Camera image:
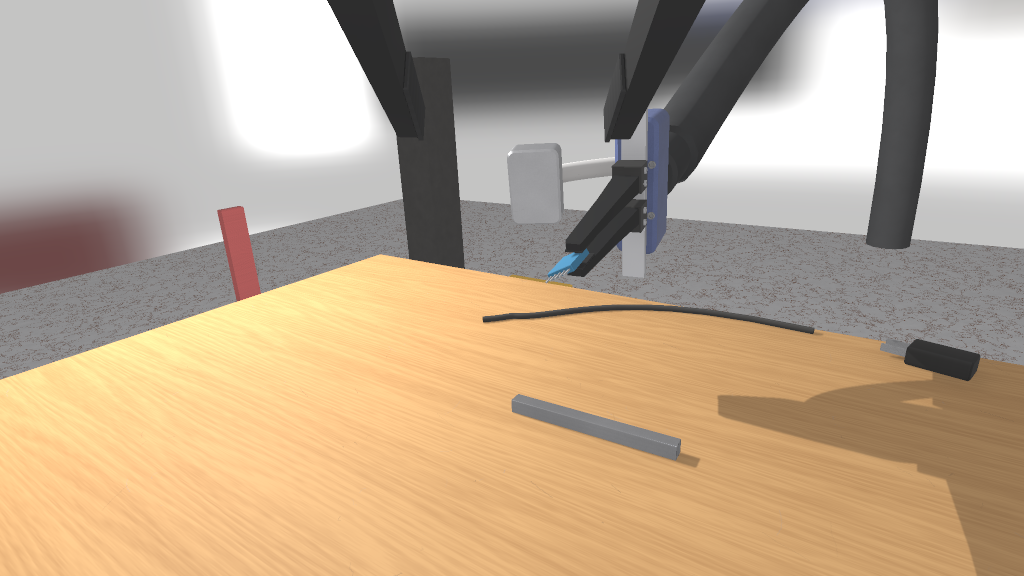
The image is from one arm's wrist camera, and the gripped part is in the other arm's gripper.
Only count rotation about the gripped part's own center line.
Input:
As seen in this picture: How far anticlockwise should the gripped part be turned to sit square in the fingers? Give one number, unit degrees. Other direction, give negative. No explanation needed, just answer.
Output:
-28
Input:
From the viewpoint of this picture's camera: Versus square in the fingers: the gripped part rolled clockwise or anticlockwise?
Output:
anticlockwise
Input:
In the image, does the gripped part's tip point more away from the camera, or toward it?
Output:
toward
